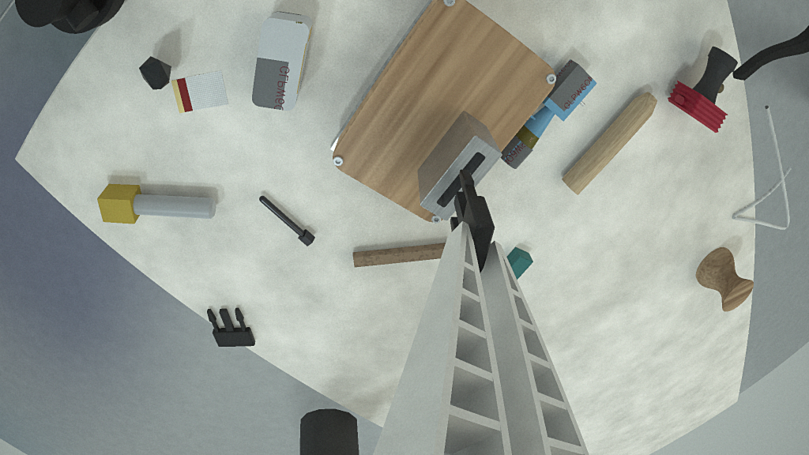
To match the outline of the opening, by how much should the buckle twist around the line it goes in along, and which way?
Clockwise, 29°.

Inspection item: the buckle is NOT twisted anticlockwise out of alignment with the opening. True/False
False

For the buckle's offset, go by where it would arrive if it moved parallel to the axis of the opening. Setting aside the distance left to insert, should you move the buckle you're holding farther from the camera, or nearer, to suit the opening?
Nearer

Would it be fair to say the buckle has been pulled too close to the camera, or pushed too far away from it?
pushed

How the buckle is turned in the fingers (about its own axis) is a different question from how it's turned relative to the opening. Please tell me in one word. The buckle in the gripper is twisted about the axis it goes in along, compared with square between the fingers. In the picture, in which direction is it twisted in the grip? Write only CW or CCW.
CCW

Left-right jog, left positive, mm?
-2.7 mm

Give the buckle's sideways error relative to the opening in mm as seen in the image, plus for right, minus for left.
-2.7 mm

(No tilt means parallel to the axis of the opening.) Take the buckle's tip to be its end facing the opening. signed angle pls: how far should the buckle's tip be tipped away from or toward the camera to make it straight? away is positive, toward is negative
+5°
